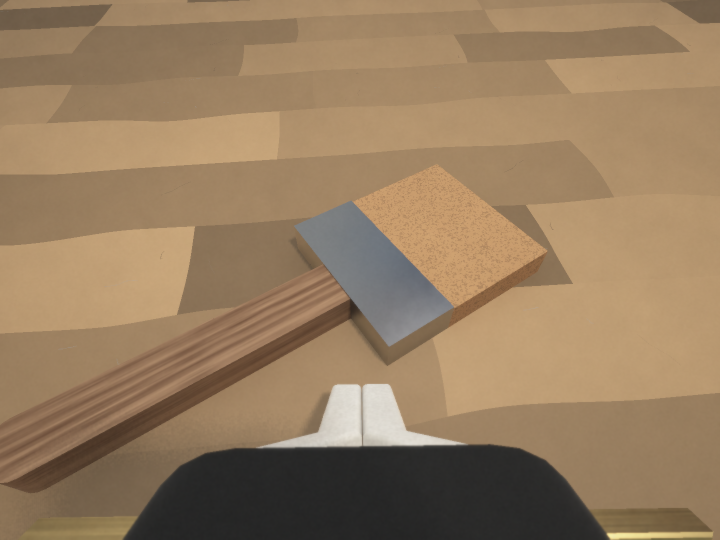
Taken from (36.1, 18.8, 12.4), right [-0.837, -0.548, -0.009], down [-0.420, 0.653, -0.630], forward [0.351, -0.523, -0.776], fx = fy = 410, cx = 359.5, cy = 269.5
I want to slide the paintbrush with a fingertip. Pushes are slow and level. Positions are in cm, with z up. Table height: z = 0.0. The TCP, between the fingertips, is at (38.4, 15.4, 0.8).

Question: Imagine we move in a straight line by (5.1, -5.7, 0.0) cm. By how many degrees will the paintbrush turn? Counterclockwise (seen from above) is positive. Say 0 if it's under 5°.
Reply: -24
